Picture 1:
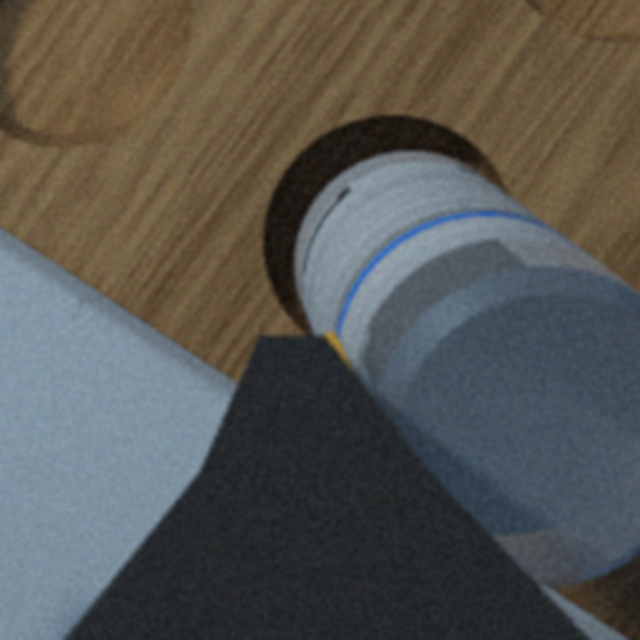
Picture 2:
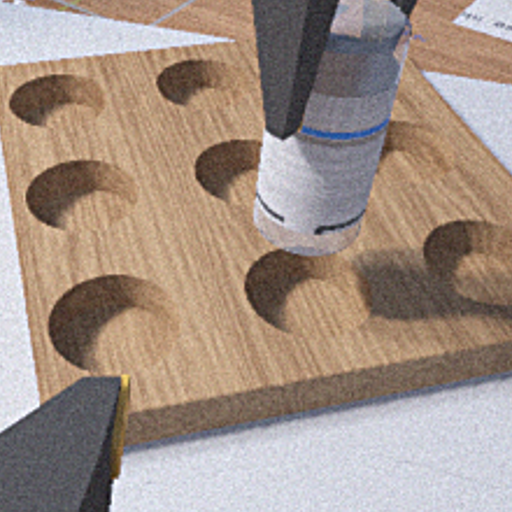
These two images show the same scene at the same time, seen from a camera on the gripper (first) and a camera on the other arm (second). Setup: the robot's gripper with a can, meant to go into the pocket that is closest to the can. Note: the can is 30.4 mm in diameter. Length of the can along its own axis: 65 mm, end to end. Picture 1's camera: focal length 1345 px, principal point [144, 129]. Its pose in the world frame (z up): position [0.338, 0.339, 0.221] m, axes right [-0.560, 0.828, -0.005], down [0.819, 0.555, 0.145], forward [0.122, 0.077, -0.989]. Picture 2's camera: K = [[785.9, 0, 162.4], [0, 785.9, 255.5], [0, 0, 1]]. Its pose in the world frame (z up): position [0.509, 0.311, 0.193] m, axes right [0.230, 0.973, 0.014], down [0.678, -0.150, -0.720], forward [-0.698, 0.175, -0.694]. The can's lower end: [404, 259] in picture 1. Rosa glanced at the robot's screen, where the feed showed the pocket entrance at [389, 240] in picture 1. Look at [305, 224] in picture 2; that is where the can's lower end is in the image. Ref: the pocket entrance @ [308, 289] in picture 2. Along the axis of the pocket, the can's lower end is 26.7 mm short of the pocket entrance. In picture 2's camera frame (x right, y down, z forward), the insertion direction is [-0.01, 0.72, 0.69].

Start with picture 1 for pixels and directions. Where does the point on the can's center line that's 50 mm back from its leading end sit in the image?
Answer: [501, 382]

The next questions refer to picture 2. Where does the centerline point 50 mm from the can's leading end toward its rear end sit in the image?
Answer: [335, 70]

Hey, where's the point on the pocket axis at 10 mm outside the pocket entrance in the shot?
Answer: [312, 266]

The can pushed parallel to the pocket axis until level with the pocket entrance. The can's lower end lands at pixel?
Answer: [293, 288]

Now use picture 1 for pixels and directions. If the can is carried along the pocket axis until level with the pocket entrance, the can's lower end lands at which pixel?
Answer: [372, 217]

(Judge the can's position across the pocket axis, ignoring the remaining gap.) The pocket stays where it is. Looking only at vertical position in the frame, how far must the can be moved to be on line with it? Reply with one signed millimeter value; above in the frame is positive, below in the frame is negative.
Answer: -3.6 mm

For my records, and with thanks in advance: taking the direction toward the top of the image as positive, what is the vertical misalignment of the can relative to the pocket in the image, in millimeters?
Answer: +3.6 mm
